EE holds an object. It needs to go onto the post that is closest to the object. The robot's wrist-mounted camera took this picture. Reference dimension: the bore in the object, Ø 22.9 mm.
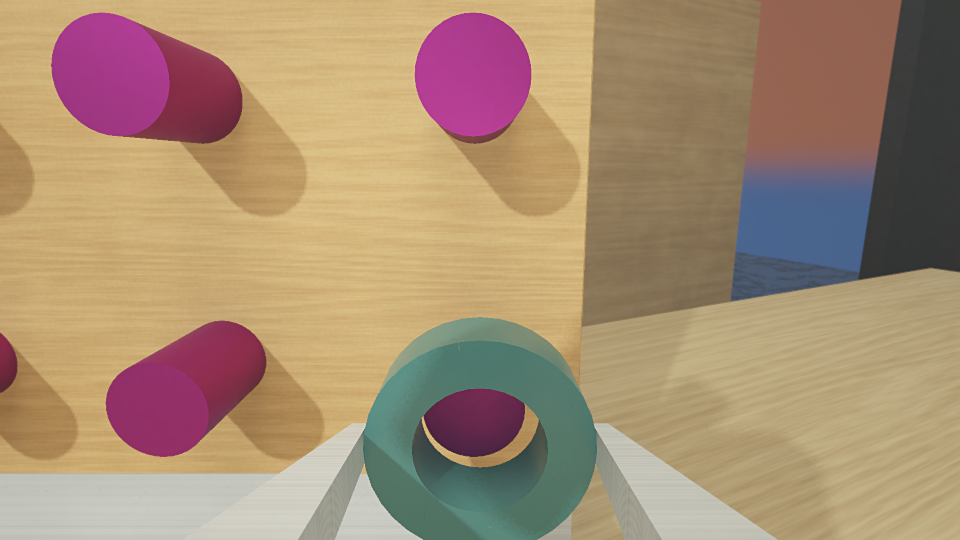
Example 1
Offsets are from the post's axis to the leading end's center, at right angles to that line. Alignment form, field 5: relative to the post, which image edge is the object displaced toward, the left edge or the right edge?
Right edge
